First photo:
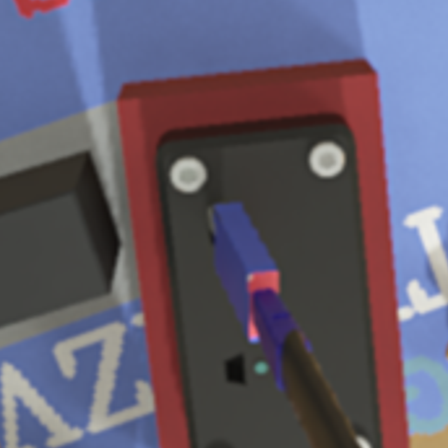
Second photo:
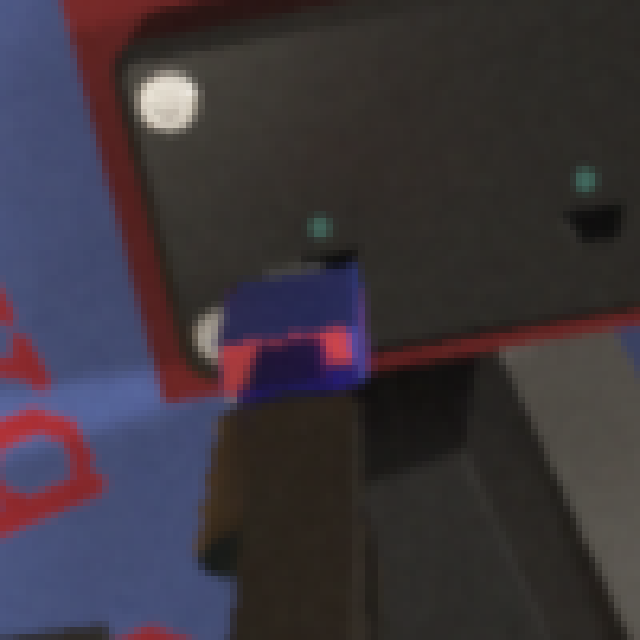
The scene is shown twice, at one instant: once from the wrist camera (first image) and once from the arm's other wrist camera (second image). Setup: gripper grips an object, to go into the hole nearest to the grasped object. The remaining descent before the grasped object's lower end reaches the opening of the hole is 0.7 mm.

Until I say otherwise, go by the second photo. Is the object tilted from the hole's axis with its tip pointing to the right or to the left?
left

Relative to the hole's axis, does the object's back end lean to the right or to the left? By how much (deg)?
3.0° right

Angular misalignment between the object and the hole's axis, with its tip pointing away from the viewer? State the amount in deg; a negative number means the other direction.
13.0

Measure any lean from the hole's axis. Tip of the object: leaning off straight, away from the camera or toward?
Away

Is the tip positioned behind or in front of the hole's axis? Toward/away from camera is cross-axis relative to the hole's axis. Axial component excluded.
behind

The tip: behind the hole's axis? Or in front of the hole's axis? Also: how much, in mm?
1.6 mm behind

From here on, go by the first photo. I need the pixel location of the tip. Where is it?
(217, 215)

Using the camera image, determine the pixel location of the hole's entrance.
(219, 232)

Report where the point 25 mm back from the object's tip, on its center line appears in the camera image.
(248, 276)

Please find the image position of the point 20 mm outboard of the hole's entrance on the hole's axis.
(220, 266)

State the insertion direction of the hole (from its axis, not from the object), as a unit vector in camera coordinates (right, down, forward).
[-0.10, -0.19, 0.98]

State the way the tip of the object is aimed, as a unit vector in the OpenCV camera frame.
[-0.28, -0.32, 0.90]

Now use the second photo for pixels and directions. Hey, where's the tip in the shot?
(296, 280)

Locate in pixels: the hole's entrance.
(330, 271)

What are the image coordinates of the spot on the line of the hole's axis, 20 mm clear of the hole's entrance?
(304, 359)

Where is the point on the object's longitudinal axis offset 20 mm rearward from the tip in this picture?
(293, 324)

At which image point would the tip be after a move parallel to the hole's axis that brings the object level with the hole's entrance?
(297, 277)

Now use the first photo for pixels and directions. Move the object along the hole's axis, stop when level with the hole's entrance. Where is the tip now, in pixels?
(217, 214)
